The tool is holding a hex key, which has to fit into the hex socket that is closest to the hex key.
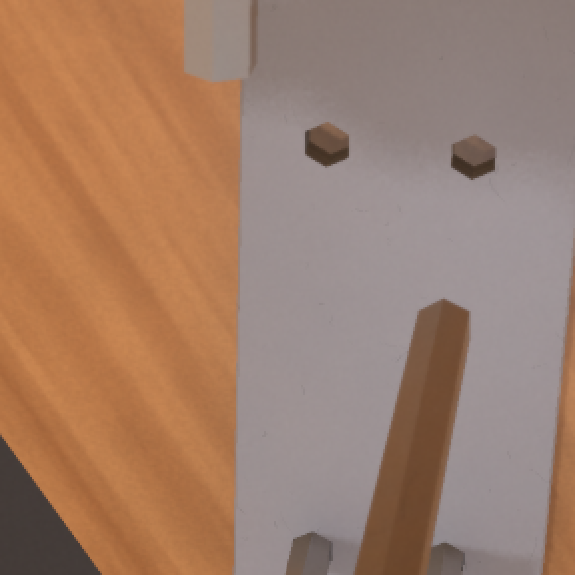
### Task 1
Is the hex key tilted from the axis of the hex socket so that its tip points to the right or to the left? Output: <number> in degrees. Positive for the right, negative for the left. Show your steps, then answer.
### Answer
Tip at [445, 322]
30 mm back along its center line: [409, 486]
If it were straight, that would be at [417, 489]
The difference has a component of 7.6 px to the left
At about 10.49 px/mm, that's 7.6 / 10.49 = 0.7 mm
Its back end leans asin(0.7 / 30) = 1° that way, so its tip points to the right
Answer: +1
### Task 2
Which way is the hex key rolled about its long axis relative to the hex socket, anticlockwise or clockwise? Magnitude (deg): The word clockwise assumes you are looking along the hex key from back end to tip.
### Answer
anticlockwise, 5 degrees
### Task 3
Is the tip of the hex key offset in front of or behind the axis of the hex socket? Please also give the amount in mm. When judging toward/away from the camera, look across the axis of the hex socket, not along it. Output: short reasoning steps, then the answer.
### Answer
Tip at [445, 322], hex socket at [473, 157]
Gap along the axis ≈ 43.9 mm
Pushed straight in, it lands at [473, 151]
Its miss has a component of 5.6 px toward the viewer
Scale that way ≈ 6.57 px/mm
Offset = 5.6 / 6.57 = 0.9 mm
Answer: in front, 0.9 mm
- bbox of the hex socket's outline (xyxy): [451, 135, 496, 178]
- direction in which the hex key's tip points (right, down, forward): [0.03, -0.36, 0.93]
